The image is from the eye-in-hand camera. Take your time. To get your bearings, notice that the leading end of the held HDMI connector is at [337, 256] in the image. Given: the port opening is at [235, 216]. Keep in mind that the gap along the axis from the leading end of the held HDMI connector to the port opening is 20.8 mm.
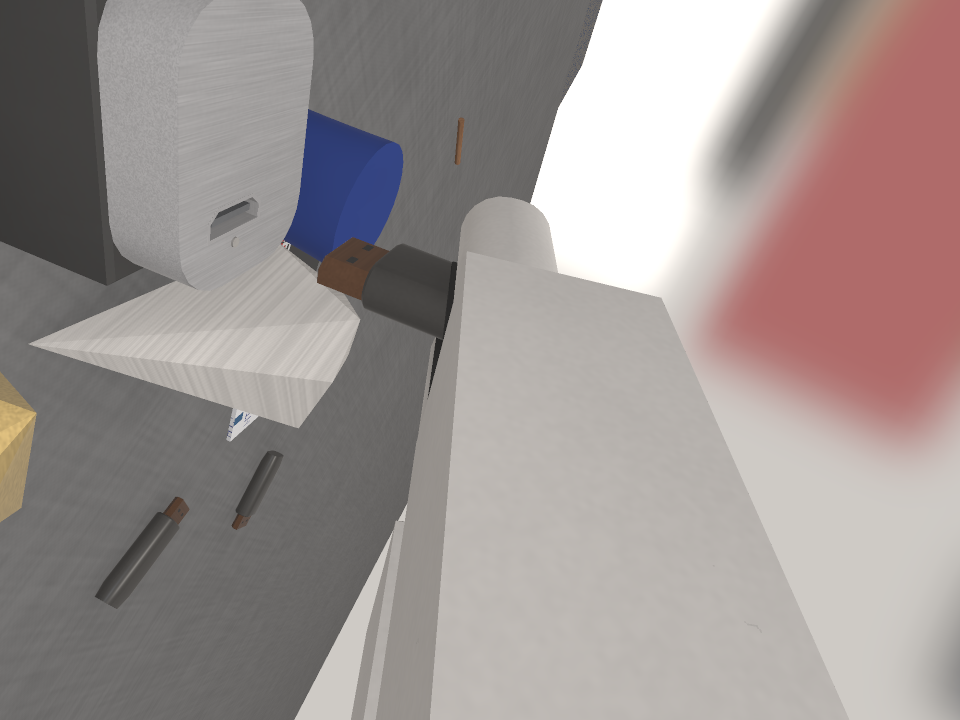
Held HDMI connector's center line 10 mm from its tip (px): [387, 276]
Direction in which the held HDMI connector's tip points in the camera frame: [-0.92, -0.37, 0.12]
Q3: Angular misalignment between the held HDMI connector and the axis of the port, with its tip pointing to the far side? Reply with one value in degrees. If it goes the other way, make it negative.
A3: 0
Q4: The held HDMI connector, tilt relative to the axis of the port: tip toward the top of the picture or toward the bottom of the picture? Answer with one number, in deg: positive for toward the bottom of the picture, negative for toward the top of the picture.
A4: 0
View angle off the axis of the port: 60 degrees
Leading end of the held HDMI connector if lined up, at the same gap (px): [337, 256]
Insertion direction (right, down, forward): [-0.92, -0.37, 0.12]
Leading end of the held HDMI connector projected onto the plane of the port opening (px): [235, 216]
